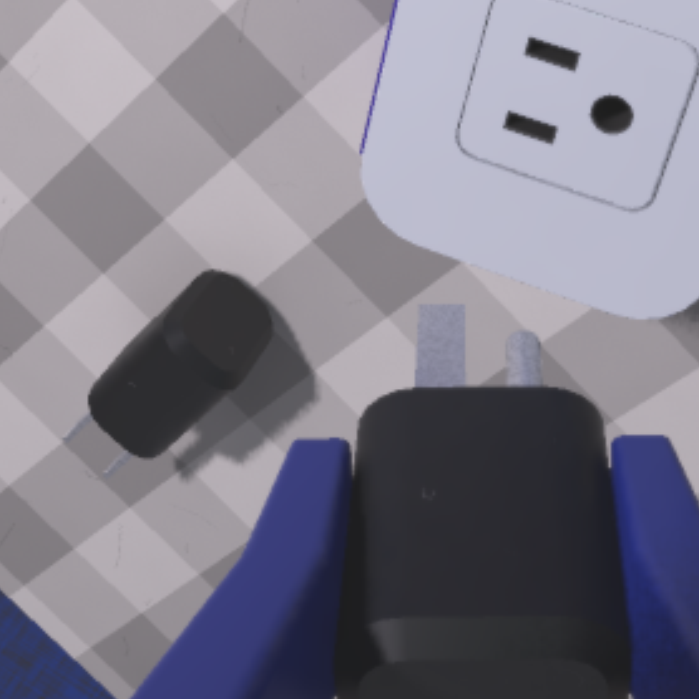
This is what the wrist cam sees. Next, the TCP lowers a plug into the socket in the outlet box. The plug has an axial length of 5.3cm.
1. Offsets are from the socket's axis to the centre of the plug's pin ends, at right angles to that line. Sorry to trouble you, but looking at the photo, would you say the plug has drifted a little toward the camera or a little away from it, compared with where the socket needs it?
away

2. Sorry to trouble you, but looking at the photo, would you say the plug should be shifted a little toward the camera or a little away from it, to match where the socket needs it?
toward

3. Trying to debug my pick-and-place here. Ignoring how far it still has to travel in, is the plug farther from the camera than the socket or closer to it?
Farther

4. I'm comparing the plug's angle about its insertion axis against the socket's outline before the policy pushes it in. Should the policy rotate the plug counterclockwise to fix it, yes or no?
No.

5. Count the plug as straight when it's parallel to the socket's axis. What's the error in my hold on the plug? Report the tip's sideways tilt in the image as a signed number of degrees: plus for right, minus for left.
-16°

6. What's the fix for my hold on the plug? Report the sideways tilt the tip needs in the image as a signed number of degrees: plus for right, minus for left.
16°

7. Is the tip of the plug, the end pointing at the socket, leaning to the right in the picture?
No

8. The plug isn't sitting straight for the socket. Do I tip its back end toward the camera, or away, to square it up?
Toward
